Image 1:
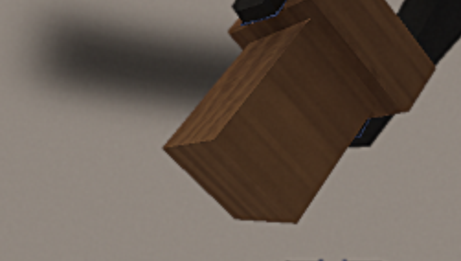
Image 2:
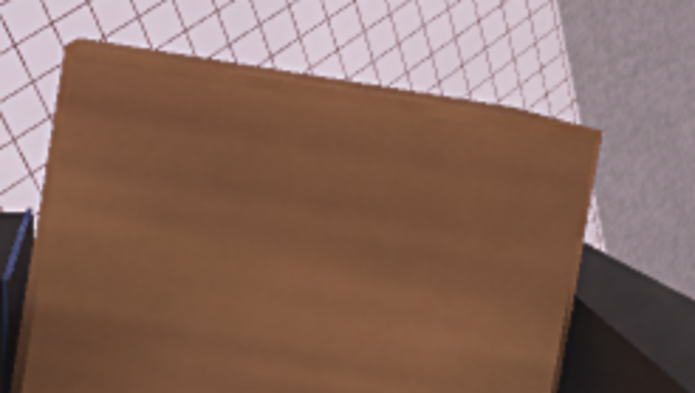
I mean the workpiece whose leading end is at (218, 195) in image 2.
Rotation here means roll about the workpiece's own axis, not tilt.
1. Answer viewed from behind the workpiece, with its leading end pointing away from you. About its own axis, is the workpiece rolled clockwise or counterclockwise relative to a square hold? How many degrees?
clockwise, 8.9°
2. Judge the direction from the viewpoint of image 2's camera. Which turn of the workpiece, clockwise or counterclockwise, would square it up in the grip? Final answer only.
counterclockwise
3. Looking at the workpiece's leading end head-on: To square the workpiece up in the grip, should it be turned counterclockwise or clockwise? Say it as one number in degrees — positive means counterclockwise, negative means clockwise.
-8.9
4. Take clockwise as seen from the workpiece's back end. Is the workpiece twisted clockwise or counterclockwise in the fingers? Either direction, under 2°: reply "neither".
clockwise
